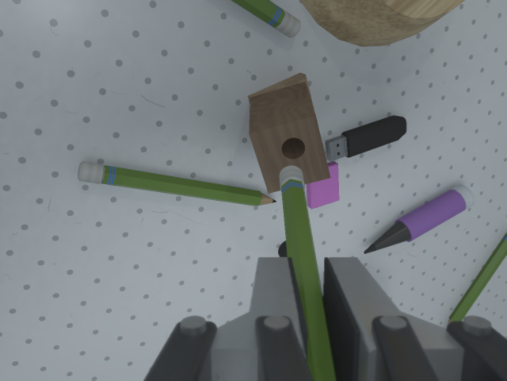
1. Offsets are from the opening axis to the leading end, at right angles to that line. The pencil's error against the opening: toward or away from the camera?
Away
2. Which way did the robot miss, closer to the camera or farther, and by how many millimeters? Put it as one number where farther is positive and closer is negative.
+2.9 mm
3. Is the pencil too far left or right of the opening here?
left
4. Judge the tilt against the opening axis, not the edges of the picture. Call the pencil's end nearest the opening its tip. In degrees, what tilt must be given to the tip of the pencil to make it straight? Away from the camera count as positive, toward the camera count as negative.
+2°
